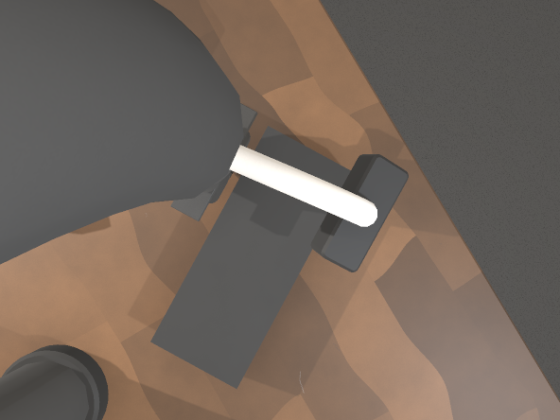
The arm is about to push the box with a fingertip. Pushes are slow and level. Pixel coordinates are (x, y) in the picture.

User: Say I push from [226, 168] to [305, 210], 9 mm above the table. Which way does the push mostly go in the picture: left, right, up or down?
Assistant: right

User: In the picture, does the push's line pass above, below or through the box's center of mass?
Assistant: Above it

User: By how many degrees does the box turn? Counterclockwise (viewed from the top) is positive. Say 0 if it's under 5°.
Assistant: -31
